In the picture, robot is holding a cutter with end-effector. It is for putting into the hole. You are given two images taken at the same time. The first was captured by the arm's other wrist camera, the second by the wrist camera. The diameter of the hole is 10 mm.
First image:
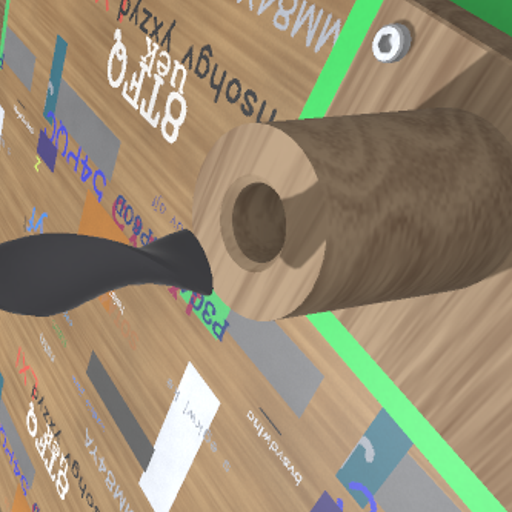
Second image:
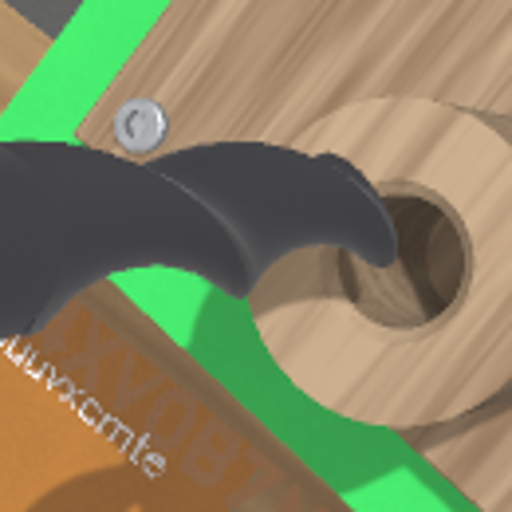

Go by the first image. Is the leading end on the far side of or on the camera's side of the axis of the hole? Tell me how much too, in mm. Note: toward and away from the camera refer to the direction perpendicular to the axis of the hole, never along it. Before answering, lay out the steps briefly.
The first image: leading end at x=196, y=261, hole at x=251, y=223
The second image: leading end at x=354, y=209, hole at x=395, y=261
Let g be the gap along the axis, d the offset away from the first image's camera, and s the offset downward in the first image
s ≈ 3.7 mm
In the first image it looks 6.5 mm out along the axis: 0.79 g + 0.62 d - 0.01 s = 6.5
In the second image it looks 2.7 mm out along the axis: 0.34 g - 0.94 d + 0.03 s = 2.7
Solving: g = 8.1 mm, d = 0.2 mm
So: Far side, 0.2 mm
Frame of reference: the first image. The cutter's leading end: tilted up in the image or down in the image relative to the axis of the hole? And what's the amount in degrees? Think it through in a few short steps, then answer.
Leading end at x=196, y=261
20 mm back along its center line: x=44, y=275
If it were straight, that would be at x=44, y=282
The difference has a component of 7.3 px up in the image
At about 8.77 px/mm, that's 7.3 / 8.77 = 0.8 mm
Its rear end leans asin(0.8 / 20) = 2° that way, so its leading end points down in the image
So: Down, 2 deg
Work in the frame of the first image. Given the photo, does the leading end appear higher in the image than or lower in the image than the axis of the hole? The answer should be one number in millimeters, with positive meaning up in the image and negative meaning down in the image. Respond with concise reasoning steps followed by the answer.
Leading end at x=196, y=261, hole at x=251, y=223
Gap along the axis ≈ 8.2 mm
Pushed straight in, it lands at x=253, y=254
Its miss has a component of 30.3 px down in the image
Scale that way ≈ 8.08 px/mm
Offset = 30.3 / 8.08 = 3.8 mm
So: -3.8
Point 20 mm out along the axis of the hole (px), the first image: x=105, y=241
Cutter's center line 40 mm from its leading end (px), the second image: x=57, y=235
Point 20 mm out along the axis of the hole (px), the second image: x=287, y=266
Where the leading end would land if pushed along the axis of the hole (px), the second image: x=394, y=210
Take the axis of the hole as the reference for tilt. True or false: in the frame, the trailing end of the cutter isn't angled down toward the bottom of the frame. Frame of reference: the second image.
False
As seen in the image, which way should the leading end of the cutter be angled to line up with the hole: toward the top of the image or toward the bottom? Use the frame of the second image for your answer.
bottom
